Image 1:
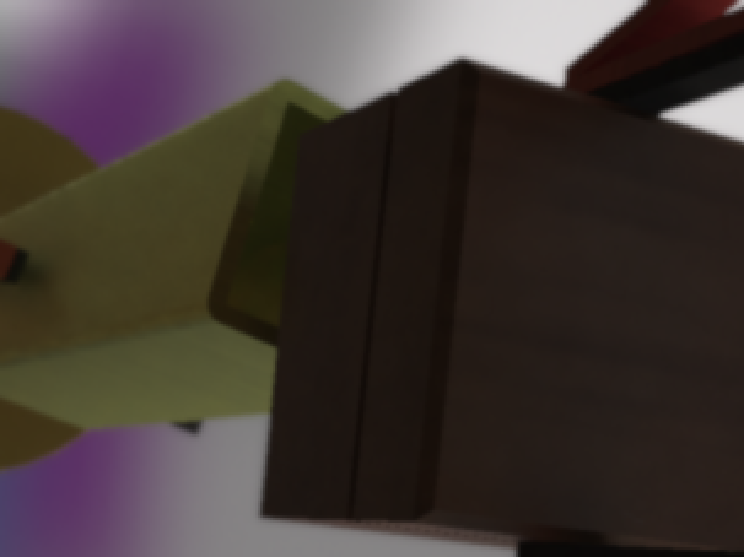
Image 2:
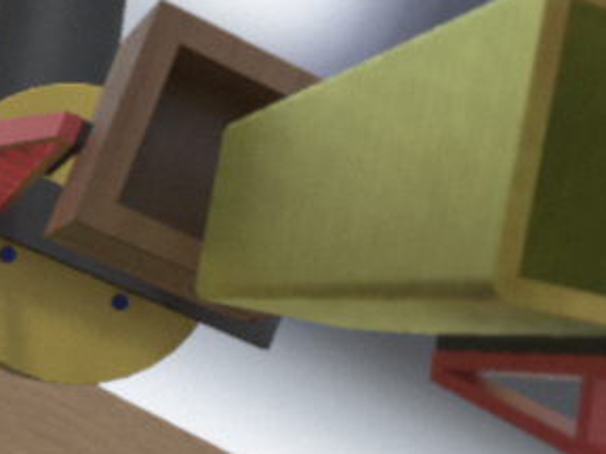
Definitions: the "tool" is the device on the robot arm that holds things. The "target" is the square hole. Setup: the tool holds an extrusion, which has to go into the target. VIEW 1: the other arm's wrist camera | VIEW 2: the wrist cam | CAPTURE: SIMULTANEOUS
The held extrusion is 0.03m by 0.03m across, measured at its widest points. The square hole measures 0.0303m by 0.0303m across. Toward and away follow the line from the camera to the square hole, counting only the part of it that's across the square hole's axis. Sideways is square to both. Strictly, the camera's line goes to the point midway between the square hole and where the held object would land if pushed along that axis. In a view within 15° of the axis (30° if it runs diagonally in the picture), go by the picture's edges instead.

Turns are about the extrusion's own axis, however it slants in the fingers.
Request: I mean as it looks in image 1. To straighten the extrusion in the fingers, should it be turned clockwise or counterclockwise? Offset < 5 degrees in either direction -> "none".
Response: none
